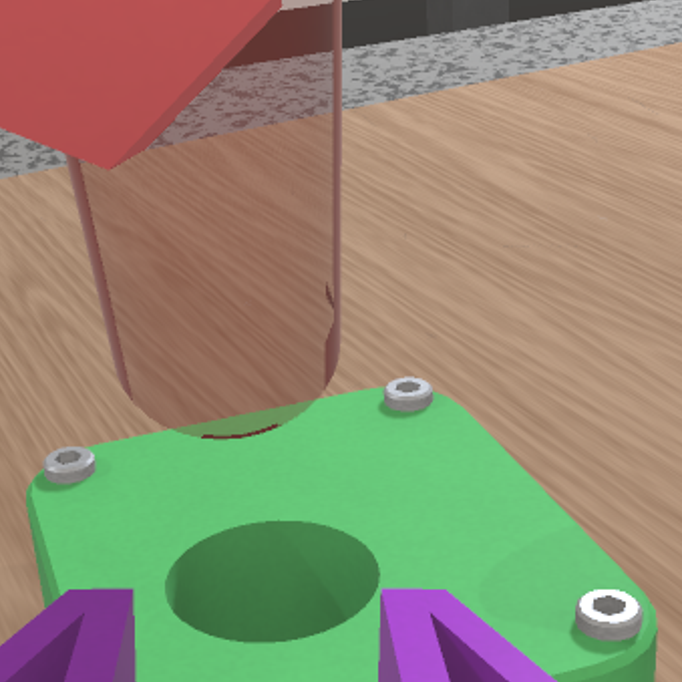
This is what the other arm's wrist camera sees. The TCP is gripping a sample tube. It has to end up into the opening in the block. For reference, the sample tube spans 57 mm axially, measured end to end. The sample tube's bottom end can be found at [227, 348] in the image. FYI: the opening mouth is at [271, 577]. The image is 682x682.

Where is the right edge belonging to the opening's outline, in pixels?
[378, 567]
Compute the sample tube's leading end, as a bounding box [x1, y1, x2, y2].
[126, 268, 328, 435]
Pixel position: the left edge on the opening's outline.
[164, 588]
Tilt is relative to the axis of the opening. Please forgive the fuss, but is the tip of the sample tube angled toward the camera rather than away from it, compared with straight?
No
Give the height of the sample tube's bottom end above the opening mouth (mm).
24 mm
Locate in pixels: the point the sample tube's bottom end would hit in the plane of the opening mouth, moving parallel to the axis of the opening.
[250, 577]
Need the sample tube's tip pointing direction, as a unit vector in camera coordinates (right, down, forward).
[0.05, 0.55, 0.84]
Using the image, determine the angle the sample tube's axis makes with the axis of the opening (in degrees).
31°
